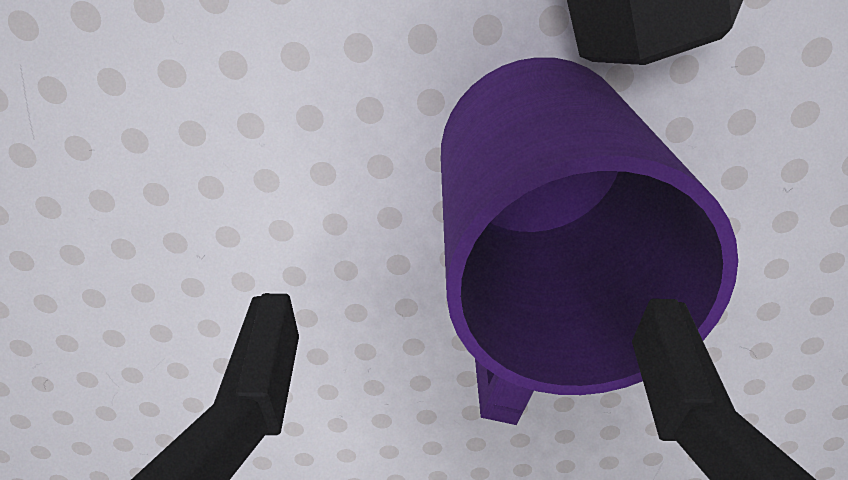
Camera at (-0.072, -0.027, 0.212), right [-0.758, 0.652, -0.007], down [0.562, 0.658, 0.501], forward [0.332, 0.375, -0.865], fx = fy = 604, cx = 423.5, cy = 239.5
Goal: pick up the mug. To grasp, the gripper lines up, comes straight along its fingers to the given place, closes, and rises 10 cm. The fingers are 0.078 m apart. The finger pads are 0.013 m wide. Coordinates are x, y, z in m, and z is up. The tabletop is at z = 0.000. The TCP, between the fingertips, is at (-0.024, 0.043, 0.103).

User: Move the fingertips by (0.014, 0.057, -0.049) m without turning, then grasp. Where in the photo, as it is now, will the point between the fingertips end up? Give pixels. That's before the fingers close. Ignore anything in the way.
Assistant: (531, 354)

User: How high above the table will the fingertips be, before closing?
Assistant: 0.054 m

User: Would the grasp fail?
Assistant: No

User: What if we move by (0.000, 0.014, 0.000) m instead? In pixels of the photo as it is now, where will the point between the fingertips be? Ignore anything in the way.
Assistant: (503, 353)

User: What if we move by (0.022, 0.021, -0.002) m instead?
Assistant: (450, 407)

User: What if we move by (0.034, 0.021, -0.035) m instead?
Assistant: (418, 347)

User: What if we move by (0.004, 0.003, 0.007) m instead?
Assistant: (463, 354)

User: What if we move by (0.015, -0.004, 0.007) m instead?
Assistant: (405, 361)

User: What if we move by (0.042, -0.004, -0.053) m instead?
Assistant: (349, 276)

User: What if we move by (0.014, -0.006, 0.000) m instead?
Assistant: (400, 333)
